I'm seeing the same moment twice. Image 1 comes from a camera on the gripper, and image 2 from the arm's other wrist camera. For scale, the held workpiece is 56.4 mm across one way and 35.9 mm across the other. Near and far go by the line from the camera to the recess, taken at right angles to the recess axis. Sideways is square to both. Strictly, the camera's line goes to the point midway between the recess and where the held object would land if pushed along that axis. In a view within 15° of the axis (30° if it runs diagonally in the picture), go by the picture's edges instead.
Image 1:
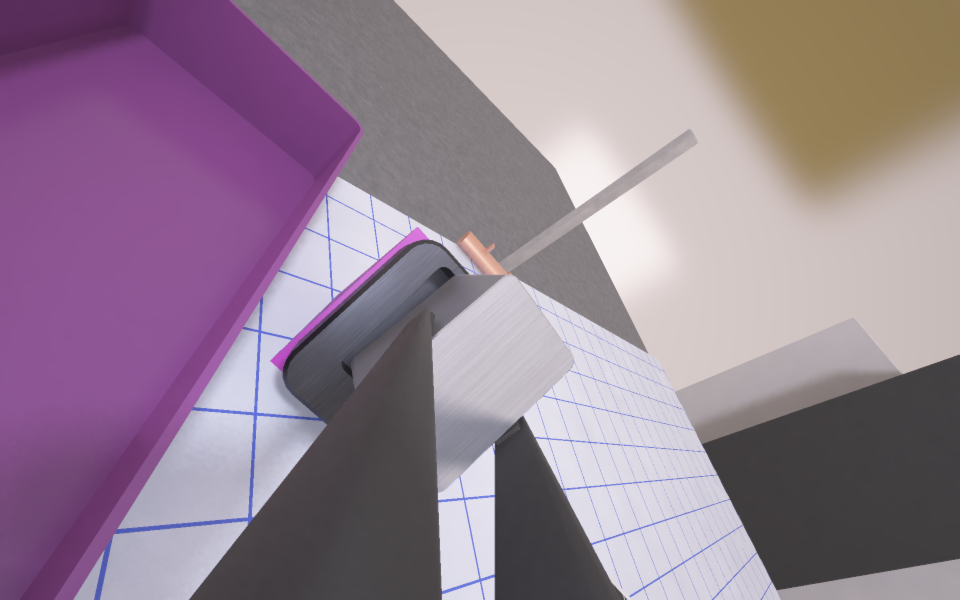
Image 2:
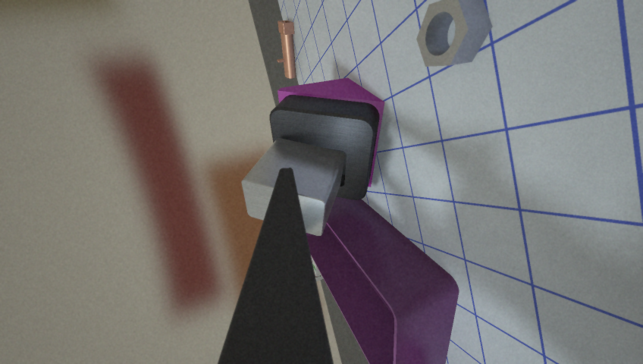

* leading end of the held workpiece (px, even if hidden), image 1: x=433, y=349
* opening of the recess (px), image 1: x=424, y=343
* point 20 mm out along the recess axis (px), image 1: x=434, y=352
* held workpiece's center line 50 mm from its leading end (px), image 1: x=471, y=379
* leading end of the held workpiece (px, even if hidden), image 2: x=309, y=162
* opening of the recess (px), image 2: x=311, y=164
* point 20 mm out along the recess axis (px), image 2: x=303, y=179
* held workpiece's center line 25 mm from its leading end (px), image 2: x=298, y=182
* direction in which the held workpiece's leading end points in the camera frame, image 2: [0.29, -0.63, 0.73]
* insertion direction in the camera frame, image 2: [0.28, -0.63, 0.73]
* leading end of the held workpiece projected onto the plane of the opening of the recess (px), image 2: x=310, y=160
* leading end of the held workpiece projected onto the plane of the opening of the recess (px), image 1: x=432, y=348
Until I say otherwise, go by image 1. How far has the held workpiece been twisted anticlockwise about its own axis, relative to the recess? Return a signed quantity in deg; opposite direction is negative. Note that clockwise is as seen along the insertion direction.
-4.4
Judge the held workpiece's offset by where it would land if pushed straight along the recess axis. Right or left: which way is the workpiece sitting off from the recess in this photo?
right
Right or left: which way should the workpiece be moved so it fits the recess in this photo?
left
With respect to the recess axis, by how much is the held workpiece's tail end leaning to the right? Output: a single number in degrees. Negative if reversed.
+0.2
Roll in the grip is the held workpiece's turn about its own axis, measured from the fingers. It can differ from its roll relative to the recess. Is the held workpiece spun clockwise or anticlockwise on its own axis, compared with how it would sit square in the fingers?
clockwise
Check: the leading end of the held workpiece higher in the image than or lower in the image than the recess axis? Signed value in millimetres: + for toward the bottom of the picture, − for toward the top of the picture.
+1.9
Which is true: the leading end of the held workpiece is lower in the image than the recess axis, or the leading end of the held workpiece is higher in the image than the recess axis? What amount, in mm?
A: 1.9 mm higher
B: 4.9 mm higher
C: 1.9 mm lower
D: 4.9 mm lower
C
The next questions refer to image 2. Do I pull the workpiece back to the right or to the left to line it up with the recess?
right
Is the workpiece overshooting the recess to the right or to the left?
left
